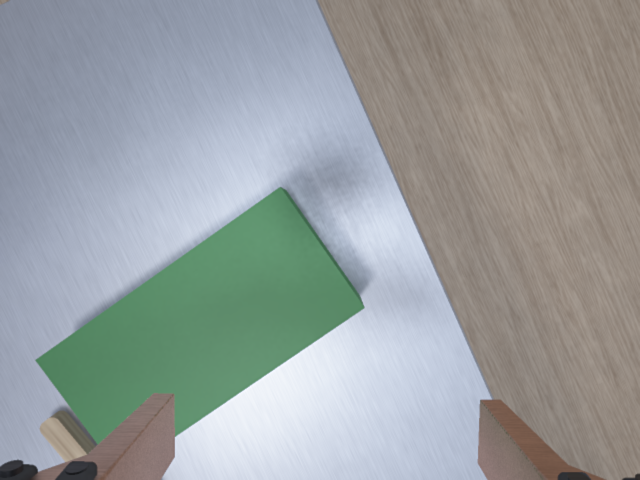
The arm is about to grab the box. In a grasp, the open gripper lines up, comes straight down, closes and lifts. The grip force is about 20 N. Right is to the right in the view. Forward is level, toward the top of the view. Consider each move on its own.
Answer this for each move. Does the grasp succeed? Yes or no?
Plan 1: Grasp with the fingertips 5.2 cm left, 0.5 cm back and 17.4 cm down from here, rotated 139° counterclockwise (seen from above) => No
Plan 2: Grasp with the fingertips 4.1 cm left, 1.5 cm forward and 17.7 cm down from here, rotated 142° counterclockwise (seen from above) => No
